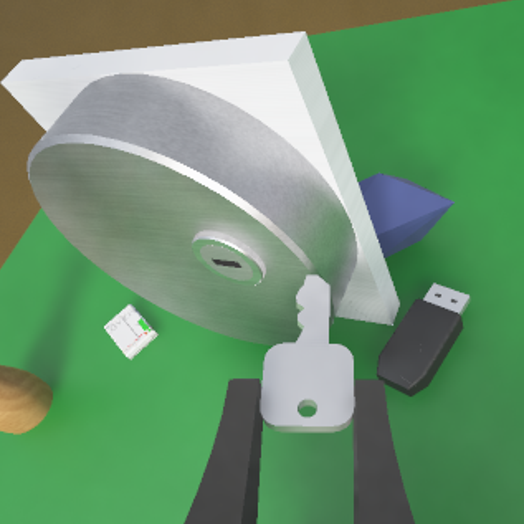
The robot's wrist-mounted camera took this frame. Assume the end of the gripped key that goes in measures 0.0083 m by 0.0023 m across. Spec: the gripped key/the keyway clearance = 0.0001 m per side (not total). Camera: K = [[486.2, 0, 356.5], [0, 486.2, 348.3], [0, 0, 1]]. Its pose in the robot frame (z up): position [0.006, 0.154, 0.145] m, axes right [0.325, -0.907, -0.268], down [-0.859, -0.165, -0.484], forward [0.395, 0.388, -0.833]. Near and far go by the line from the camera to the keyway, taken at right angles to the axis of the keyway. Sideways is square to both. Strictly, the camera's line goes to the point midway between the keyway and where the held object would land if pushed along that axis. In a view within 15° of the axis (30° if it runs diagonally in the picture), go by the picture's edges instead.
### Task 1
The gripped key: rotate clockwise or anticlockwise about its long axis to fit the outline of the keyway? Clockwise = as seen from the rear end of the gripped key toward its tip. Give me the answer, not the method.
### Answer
anticlockwise

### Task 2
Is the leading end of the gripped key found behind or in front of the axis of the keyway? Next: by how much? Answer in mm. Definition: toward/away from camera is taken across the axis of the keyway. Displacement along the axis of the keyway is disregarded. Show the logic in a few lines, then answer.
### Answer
Tip at (312, 278), keyway at (226, 263)
Gap along the axis ≈ 0.7 mm
Pushed straight in, it lands at (313, 275)
Its miss has a component of 28.8 px toward the viewer
Scale that way ≈ 1.88 px/mm
Offset = 28.8 / 1.88 = 15.3 mm
=> 15.3 mm in front

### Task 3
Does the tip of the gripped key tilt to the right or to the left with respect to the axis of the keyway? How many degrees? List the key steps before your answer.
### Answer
Tip at (312, 278)
30 mm back along its center line: (308, 393)
If it were straight, that would be at (261, 391)
The difference has a component of 40.0 px to the right
At about 4.76 px/mm, that's 40.0 / 4.76 = 8.4 mm
Its rear end leans asin(8.4 / 30) = 16° that way, so its tip points to the left
=> 16° left

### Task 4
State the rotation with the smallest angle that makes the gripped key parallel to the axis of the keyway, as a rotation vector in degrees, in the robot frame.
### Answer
[0, 1, -21]

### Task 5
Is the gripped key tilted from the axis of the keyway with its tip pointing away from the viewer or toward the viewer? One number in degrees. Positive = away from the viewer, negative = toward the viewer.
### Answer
13

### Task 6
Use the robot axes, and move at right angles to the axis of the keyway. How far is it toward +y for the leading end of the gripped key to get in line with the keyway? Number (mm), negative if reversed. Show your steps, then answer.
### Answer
Move to the right ≈ -19.8 mm, along [0.00, -0.77, -0.64]
Move away from the viewer ≈ 15.3 mm, along [0.00, 0.64, -0.77]
y: -19.8 × -0.77 + 15.3 × 0.64 = 25.0 mm
=> 25.0

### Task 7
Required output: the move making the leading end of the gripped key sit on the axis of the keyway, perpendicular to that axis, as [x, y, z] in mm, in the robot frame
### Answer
[0.0, 25.0, 0.8]

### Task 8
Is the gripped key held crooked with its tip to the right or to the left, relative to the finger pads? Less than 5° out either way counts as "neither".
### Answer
neither

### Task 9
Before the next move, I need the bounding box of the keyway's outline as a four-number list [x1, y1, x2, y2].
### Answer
[211, 258, 242, 268]

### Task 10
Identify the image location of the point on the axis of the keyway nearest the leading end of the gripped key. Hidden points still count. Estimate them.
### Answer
(225, 265)
